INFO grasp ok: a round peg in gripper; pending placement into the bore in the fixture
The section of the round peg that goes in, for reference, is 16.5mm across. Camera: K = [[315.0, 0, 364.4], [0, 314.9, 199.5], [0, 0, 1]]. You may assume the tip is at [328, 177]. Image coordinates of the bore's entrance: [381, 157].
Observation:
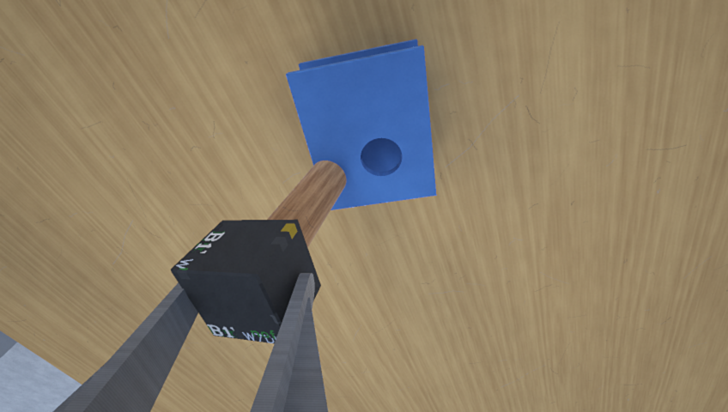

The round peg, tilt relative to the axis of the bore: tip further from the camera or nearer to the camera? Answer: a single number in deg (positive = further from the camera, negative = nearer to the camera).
-3
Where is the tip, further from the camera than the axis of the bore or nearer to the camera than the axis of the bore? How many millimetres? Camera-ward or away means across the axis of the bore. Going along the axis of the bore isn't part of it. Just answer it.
further, 12.0 mm
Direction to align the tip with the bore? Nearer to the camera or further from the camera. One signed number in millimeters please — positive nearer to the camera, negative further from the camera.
12.0
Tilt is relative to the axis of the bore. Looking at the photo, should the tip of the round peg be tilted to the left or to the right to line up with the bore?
To the left.
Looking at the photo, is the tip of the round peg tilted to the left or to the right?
To the right.
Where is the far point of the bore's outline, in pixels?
[377, 175]
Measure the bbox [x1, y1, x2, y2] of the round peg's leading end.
[311, 160, 346, 193]
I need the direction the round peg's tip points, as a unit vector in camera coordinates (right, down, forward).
[0.25, -0.53, 0.81]
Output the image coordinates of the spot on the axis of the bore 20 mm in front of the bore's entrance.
[381, 179]
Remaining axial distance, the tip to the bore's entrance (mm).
2.6 mm
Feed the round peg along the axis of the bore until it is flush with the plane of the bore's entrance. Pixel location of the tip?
[329, 174]
